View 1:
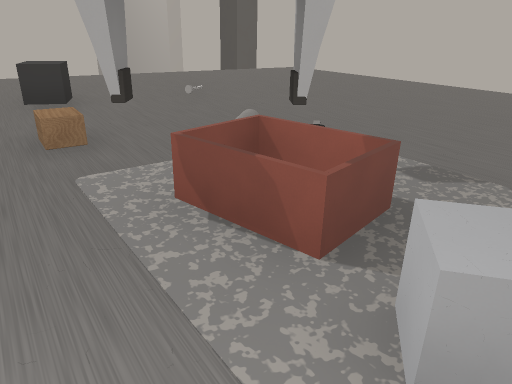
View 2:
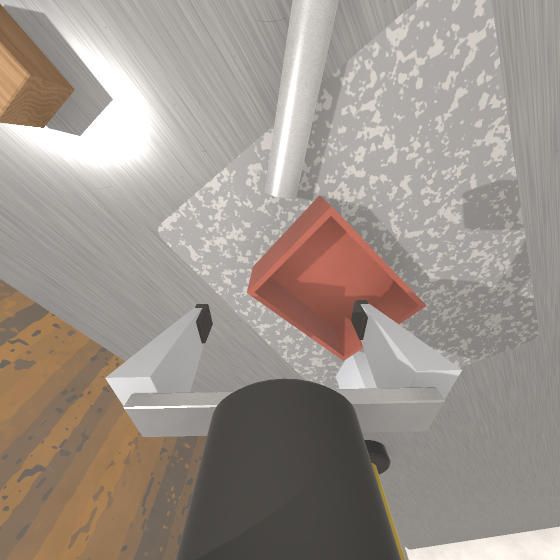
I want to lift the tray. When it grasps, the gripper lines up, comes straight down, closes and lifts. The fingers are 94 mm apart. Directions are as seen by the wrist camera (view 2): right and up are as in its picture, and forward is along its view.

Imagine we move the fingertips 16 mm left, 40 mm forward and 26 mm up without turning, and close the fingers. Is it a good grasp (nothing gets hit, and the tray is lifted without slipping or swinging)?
Yes.
